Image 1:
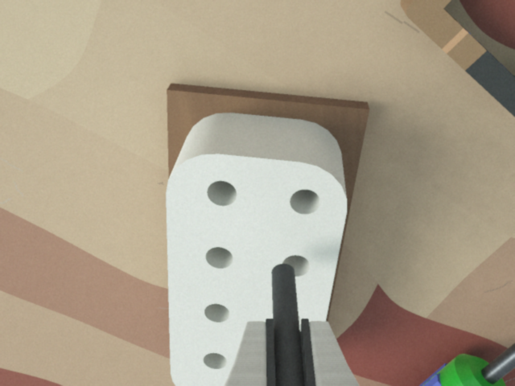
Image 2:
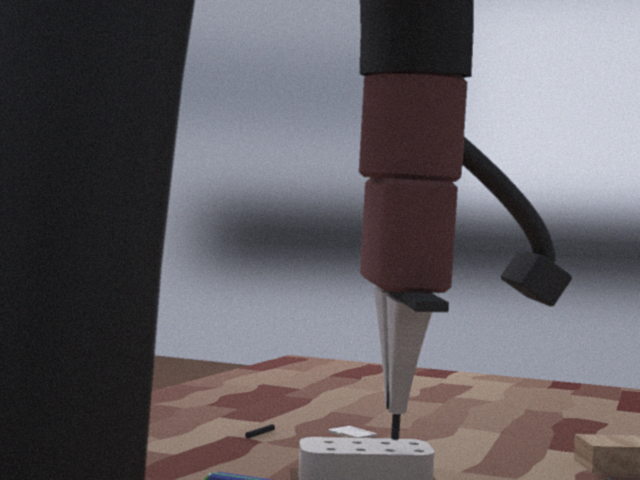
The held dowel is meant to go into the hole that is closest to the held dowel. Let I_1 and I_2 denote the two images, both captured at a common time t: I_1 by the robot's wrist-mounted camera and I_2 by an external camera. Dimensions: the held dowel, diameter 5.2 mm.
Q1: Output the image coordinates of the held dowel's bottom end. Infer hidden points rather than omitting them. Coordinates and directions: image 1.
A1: (283, 270)
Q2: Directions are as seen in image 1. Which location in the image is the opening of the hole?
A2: (295, 266)
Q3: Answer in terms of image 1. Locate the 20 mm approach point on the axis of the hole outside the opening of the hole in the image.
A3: (294, 330)
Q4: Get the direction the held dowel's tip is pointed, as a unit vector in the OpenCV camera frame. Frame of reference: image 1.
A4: [0.00, -0.52, 0.85]
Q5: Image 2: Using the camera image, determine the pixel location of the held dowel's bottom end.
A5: (395, 439)
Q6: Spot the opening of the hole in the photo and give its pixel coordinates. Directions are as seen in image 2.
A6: (390, 450)
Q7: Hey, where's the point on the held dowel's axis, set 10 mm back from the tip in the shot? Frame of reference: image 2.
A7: (395, 423)
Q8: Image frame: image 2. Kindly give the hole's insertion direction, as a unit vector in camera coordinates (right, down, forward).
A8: [-0.04, 1.00, 0.00]
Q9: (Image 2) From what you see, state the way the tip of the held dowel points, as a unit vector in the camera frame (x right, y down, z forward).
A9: [-0.05, 1.00, 0.08]
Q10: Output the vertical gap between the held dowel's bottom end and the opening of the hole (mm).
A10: 6 mm
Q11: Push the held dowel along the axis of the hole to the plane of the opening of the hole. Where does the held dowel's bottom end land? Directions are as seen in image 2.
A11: (394, 449)
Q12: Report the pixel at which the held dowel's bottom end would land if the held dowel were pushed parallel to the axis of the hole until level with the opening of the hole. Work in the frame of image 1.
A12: (284, 253)
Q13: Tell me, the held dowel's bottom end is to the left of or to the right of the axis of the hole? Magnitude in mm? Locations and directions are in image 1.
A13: left, 3 mm
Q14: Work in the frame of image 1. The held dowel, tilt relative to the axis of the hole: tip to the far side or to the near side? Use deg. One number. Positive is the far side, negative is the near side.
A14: 0
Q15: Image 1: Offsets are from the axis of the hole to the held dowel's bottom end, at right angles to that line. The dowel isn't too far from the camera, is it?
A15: No, it isn't.
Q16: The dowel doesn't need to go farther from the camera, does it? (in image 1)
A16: Yes, it does.
